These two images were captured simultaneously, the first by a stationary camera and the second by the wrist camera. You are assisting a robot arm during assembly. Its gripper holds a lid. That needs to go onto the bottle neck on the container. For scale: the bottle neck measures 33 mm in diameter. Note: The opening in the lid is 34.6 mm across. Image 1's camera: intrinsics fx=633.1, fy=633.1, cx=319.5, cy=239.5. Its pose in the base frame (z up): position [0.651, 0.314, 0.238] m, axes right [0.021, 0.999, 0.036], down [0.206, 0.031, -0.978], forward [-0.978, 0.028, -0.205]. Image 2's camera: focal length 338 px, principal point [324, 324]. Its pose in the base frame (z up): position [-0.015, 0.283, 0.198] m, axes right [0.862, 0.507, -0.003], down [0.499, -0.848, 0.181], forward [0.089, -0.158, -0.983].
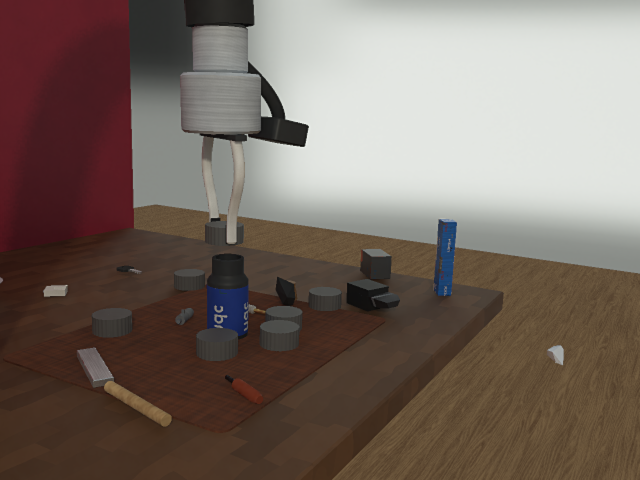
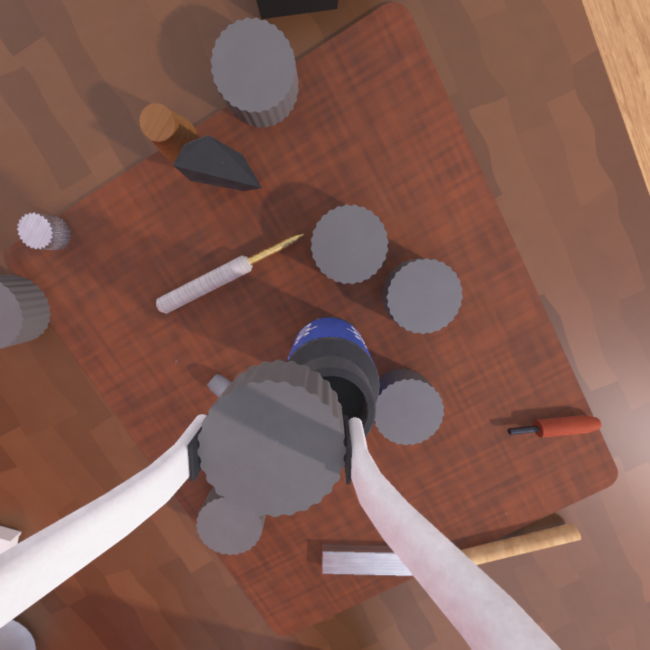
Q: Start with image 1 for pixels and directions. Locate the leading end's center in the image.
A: [224, 241]
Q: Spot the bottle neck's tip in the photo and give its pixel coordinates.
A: [227, 257]
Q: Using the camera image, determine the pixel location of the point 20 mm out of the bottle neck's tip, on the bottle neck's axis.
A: [228, 238]
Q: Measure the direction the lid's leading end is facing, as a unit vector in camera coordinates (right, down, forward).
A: [-0.04, 0.98, 0.21]
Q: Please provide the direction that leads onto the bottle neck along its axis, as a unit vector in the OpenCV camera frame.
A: [-0.04, 0.98, 0.21]
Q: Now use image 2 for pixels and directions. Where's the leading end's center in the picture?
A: [280, 419]
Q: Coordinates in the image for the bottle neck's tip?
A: [330, 411]
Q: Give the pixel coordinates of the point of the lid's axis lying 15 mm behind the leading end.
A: [273, 443]
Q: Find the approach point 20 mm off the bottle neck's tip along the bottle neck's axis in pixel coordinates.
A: [331, 440]
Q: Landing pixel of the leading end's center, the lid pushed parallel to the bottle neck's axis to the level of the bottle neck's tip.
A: [285, 403]
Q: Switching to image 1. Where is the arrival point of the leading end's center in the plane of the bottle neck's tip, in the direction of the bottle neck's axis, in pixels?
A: [224, 253]
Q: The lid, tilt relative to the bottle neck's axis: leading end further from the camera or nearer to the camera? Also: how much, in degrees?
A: 0°
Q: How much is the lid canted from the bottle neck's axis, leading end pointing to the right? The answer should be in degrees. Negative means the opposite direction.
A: 0
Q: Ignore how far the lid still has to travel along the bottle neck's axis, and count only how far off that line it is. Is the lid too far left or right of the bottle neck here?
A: left
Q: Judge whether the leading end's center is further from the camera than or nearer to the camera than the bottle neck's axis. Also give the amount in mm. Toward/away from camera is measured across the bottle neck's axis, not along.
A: Further, 16 mm
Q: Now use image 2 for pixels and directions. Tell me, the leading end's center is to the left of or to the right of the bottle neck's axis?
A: Left
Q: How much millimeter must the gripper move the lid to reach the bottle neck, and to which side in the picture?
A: 17 mm to the right
